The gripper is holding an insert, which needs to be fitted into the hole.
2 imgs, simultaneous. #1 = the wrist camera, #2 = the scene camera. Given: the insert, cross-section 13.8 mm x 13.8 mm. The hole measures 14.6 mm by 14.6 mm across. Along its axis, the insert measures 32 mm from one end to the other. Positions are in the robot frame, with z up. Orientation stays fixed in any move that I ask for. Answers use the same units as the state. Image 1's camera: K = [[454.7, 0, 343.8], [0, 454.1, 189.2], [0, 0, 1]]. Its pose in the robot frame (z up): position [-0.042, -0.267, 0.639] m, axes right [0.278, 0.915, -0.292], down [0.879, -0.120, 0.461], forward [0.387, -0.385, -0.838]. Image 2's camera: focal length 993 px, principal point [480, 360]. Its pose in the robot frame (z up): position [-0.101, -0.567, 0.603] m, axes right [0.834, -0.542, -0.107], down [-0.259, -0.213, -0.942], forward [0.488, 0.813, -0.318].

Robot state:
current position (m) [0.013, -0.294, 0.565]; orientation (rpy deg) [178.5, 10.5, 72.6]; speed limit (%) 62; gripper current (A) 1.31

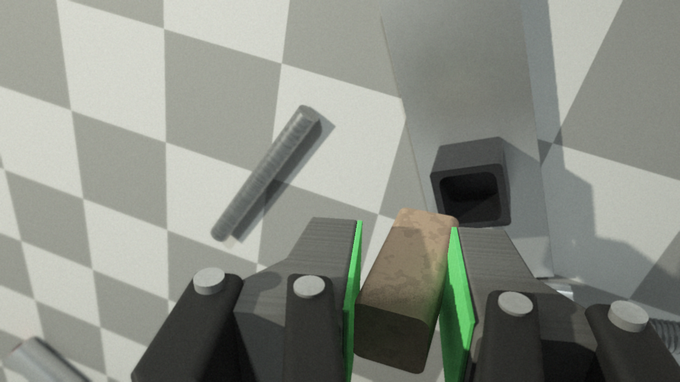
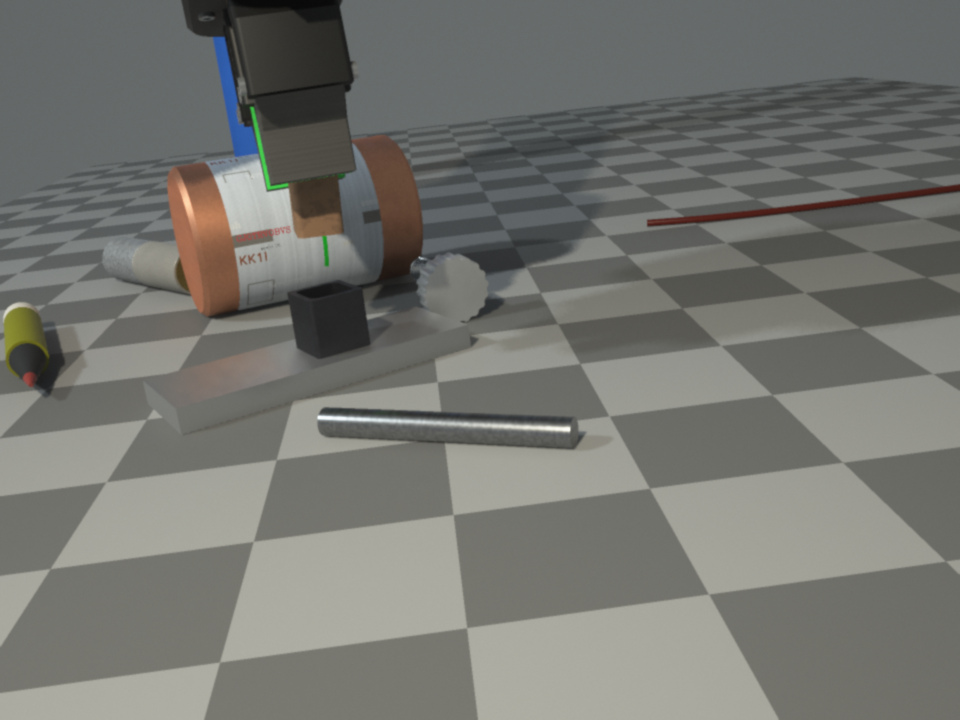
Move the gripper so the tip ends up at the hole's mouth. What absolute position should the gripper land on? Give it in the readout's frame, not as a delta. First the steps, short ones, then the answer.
Now at [0.013, -0.294, 0.565]
Move by [0.002, 0.008, -0.020]
x: 0.013 + 0.002 = 0.015
y: -0.294 + 0.008 = -0.286
z: 0.565 - 0.020 = 0.545
Answer: [0.015, -0.286, 0.545]
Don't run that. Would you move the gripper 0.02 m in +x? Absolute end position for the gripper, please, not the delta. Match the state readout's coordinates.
[0.033, -0.294, 0.565]
